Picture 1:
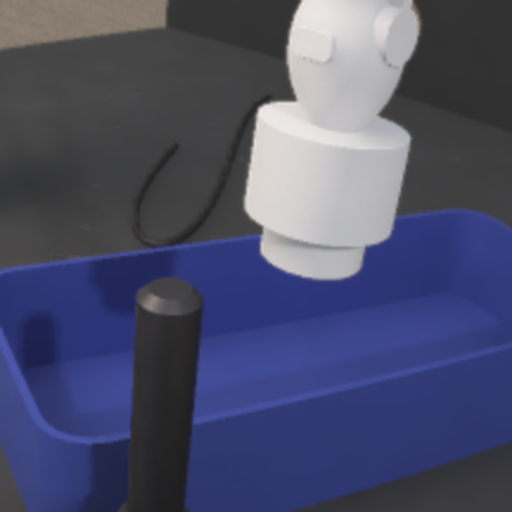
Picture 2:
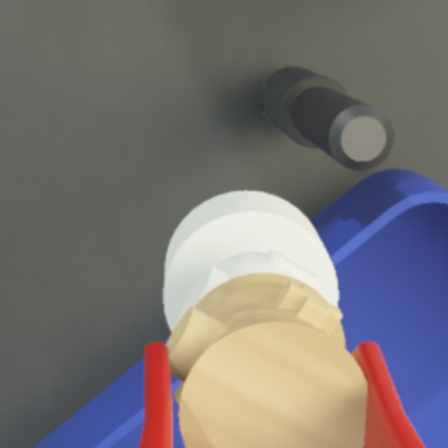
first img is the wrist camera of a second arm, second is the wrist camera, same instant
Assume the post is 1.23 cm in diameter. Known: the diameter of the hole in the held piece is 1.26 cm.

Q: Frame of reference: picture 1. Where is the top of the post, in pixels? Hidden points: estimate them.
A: (170, 288)
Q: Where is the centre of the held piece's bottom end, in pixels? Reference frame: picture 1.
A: (310, 256)
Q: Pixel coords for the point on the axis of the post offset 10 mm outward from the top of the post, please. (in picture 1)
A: (173, 238)
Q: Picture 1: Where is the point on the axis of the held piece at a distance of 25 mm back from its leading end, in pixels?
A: (332, 136)
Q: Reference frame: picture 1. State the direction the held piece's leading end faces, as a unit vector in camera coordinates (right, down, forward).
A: [-0.09, 0.90, 0.43]
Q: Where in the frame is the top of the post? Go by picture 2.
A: (363, 139)
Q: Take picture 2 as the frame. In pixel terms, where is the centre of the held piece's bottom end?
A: (242, 258)
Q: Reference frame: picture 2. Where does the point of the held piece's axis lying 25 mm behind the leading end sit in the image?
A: (249, 293)
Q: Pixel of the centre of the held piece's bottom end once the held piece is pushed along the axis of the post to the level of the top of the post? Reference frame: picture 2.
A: (242, 257)
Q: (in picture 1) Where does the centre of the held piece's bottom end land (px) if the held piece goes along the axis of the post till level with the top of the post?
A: (310, 259)
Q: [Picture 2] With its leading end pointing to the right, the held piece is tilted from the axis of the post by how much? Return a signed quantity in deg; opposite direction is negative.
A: 2
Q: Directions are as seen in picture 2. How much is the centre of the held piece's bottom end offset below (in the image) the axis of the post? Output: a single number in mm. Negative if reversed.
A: 22
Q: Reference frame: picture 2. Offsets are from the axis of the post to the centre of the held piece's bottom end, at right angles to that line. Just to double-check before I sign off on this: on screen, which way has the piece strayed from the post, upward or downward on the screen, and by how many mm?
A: Downward, 22 mm
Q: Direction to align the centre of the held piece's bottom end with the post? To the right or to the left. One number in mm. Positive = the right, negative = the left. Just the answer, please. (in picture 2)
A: 22
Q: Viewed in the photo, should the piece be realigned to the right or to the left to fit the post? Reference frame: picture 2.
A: Right
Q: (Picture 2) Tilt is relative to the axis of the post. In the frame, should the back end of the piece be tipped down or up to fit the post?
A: up
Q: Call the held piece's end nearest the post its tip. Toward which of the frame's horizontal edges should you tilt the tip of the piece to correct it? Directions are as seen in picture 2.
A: Toward the bottom edge
